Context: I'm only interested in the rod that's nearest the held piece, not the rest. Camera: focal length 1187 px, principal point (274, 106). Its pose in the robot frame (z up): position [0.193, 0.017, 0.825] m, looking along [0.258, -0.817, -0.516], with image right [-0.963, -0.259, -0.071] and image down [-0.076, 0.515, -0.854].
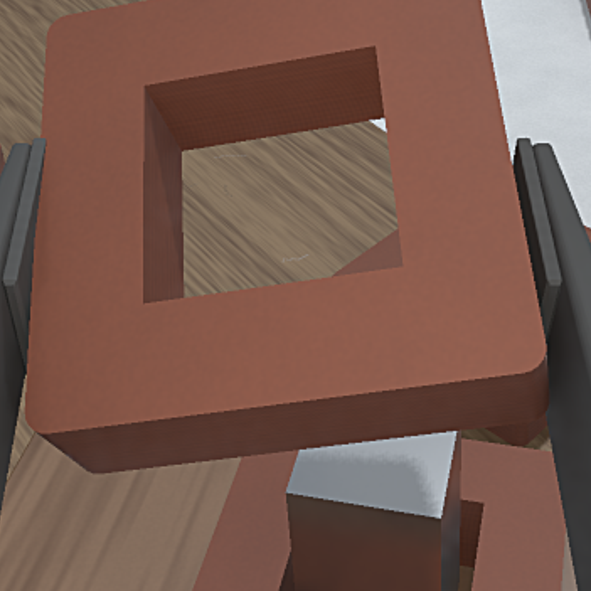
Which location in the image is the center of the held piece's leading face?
(293, 231)

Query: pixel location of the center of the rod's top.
(376, 446)

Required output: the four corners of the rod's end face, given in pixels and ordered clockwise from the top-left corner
(320, 382), (461, 402), (440, 518), (285, 492)

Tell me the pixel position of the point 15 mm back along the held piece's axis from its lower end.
(267, 176)

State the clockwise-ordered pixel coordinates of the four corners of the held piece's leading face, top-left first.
(91, 86), (479, 18), (554, 419), (78, 477)

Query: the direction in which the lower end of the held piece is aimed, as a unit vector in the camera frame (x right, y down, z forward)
[0.22, 0.52, 0.83]

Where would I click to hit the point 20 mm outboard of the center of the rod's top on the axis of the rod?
(373, 342)

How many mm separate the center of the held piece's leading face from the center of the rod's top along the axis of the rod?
41.8 mm

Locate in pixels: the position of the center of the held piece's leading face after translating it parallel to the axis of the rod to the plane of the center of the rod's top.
(311, 463)

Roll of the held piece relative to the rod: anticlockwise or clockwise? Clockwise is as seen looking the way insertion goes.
anticlockwise

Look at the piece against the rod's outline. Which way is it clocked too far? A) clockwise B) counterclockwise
B

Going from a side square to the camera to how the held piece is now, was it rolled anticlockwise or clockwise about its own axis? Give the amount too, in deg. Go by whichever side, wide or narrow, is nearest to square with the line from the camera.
clockwise, 19°

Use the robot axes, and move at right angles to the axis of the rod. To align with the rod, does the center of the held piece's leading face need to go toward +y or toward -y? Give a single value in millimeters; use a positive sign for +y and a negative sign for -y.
-5.1

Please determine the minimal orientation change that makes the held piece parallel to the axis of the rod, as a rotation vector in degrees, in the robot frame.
[28, -2, 0]

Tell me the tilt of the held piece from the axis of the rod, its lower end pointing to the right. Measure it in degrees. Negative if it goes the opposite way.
9

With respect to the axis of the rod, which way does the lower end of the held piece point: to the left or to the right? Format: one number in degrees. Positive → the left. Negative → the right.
-9

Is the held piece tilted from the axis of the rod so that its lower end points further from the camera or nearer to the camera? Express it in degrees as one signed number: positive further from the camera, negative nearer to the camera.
27

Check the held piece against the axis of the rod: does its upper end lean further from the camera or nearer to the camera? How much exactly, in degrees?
nearer, 27°

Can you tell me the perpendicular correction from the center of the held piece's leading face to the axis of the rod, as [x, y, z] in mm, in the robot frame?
[-8.6, -5.1, 0.0]

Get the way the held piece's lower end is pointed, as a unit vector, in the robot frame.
[-0.03, -0.47, -0.88]

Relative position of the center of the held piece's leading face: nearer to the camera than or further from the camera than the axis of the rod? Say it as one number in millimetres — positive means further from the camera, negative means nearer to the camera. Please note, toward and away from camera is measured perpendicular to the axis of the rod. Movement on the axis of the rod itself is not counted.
-2.8
